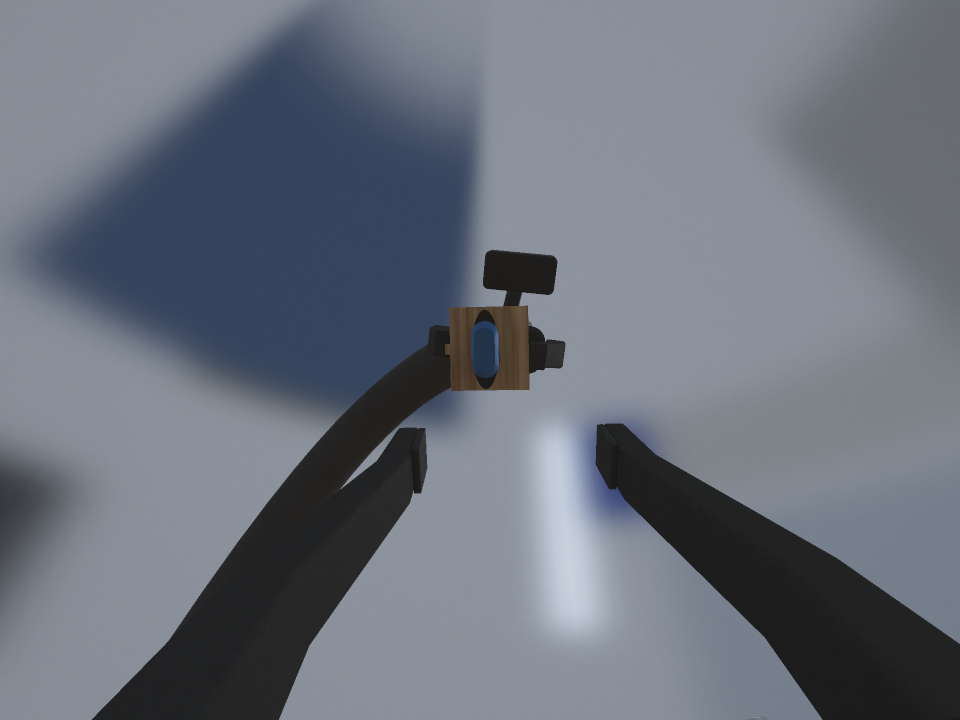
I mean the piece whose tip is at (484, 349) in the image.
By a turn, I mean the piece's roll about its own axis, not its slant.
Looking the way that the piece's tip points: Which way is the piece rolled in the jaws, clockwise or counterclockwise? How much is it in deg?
9° clockwise

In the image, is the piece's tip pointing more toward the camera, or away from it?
toward

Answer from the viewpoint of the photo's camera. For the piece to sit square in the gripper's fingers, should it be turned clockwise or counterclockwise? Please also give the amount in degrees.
9° clockwise

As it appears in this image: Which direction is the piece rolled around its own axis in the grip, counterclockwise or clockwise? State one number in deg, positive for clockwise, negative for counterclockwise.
-9
